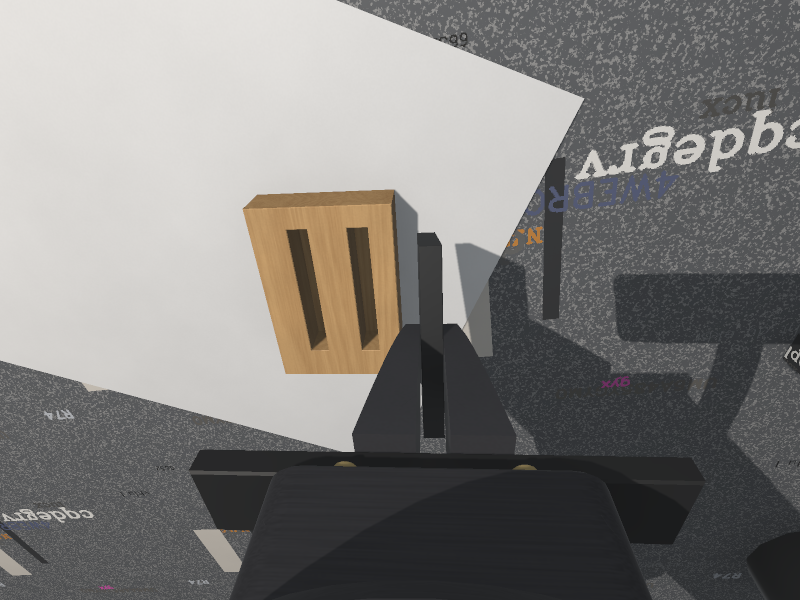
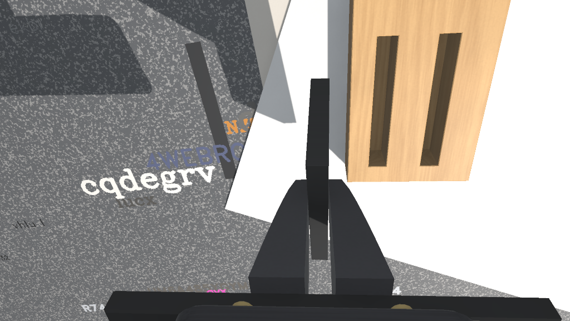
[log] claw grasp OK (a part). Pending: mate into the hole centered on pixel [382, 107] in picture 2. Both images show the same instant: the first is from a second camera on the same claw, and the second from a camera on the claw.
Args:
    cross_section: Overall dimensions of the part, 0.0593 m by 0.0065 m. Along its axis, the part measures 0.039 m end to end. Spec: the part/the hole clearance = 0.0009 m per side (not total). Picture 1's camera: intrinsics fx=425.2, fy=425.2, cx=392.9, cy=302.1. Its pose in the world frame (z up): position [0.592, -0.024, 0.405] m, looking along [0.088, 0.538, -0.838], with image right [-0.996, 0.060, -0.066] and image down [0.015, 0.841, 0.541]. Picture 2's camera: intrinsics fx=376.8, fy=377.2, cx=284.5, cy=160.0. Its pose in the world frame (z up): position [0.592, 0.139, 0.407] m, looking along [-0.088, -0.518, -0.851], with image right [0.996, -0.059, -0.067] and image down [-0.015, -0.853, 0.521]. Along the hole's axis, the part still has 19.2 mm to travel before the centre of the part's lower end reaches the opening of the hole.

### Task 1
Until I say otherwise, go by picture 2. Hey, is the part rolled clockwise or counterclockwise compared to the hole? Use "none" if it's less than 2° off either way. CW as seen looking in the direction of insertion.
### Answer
none
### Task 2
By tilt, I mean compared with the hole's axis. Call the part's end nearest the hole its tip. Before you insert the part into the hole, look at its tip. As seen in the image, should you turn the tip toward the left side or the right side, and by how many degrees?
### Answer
The left side, 6 degrees
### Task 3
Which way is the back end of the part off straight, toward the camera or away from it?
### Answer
Away from the camera, by 18°.
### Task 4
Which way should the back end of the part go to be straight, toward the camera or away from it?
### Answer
Toward the camera, by 18°.
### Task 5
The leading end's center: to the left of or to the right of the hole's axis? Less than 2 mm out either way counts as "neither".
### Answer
Left
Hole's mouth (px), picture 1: (364, 294)
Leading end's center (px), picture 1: (427, 311)
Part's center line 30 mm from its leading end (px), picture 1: (430, 336)
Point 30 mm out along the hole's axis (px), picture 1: (354, 337)
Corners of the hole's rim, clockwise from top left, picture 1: (346, 228), (367, 227), (379, 350), (362, 350)
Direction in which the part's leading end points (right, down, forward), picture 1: [0.04, -0.25, 0.97]
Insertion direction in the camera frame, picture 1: [0.07, -0.54, 0.84]
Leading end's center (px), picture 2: (321, 137)
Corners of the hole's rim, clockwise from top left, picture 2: (377, 36), (398, 35), (386, 166), (368, 166)
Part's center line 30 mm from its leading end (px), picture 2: (319, 198)
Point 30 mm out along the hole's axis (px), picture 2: (394, 139)
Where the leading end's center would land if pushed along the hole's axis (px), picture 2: (320, 117)
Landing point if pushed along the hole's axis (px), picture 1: (427, 285)
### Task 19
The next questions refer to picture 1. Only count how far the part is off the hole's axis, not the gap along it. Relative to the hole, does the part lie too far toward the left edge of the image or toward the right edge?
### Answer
It lies too far toward the right edge.
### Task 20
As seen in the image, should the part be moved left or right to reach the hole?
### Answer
Left
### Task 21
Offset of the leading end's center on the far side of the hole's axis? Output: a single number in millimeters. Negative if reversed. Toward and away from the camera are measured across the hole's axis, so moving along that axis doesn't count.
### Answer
-8.2
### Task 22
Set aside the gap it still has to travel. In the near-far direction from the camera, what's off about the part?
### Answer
It's too near the camera.
